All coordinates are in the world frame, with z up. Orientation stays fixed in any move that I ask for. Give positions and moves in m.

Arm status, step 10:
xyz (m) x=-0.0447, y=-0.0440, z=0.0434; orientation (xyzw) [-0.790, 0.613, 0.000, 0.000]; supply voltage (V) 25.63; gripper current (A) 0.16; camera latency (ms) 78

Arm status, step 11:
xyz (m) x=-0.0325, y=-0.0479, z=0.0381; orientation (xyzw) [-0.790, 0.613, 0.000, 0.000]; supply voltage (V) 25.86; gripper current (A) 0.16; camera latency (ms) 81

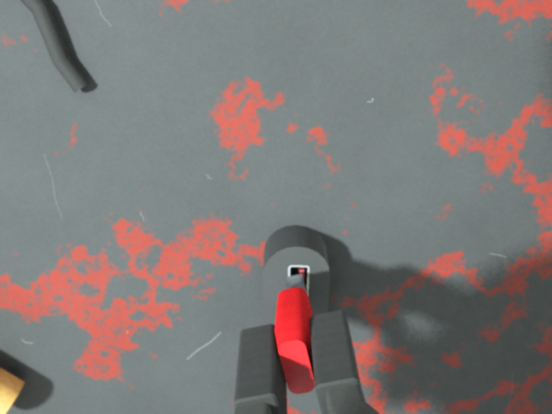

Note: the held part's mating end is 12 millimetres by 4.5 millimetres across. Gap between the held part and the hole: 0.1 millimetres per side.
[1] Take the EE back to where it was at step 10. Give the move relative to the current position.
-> x=-0.0122, y=0.0039, z=0.0053
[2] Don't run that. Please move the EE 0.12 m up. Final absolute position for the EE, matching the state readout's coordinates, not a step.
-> x=-0.0325, y=-0.0479, z=0.1581
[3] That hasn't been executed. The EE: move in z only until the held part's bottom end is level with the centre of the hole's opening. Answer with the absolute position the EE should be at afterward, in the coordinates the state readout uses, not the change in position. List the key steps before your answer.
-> Now at x=-0.0325, y=-0.0479, z=0.0381
Move by x=0.0000, y=0.0000, z=-0.0025
x: -0.0325 + 0.0000 = -0.0325
y: -0.0479 + 0.0000 = -0.0479
z: 0.0381 - 0.0025 = 0.0356
So: x=-0.0325, y=-0.0479, z=0.0356
